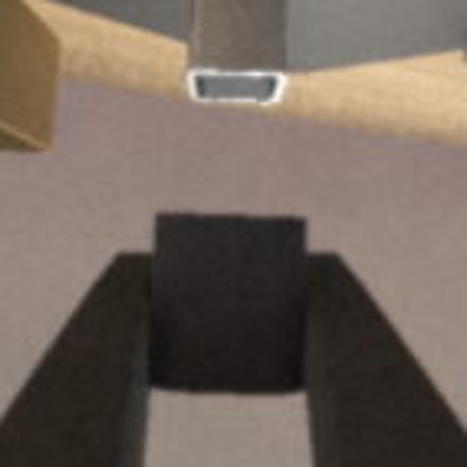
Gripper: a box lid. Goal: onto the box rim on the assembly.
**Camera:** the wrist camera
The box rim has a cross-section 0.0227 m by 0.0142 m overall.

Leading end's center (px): [230, 219]
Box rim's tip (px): [235, 88]
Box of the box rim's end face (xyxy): [186, 70, 287, 103]
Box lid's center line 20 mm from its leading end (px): [226, 356]
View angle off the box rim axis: 79°
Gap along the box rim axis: 20.1 mm
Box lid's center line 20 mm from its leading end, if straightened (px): [225, 356]
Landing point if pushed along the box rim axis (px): [235, 83]

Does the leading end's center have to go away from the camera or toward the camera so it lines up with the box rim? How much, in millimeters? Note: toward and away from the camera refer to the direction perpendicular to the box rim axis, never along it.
Unclear from this view: somewhere between 2.0 mm toward and 9.0 mm away. A closer look or another angle would help.

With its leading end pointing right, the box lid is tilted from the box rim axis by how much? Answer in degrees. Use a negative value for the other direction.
0
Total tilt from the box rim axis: 1°
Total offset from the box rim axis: 3.3 mm
